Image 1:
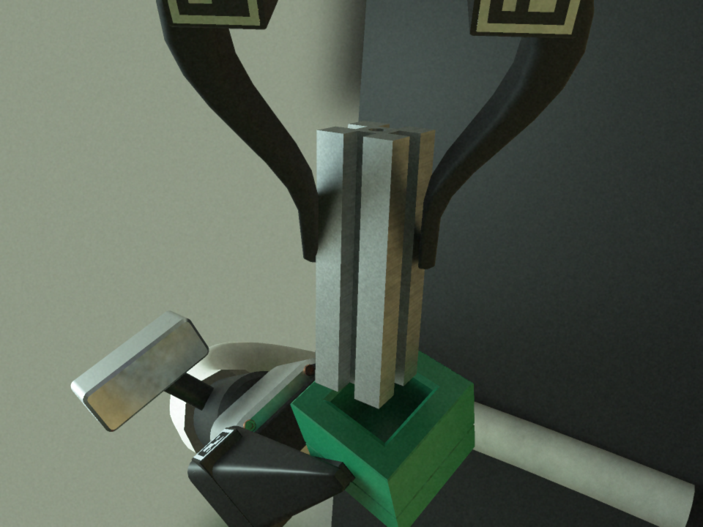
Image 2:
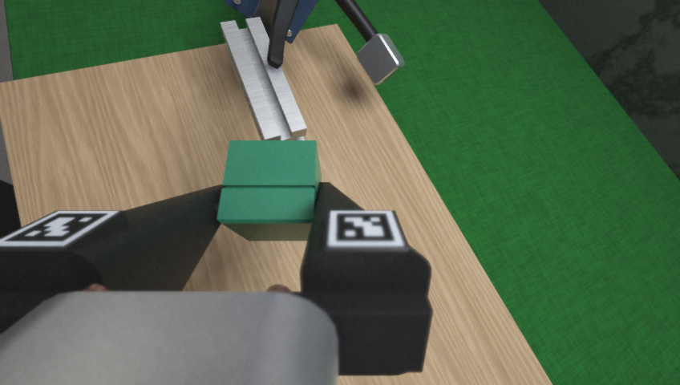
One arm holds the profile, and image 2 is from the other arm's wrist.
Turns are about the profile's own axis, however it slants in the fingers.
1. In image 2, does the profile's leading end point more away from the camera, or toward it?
Toward

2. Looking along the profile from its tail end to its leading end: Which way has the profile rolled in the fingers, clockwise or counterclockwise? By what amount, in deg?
Clockwise, 28.3 degrees

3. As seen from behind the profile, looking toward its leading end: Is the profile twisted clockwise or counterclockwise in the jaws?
Clockwise
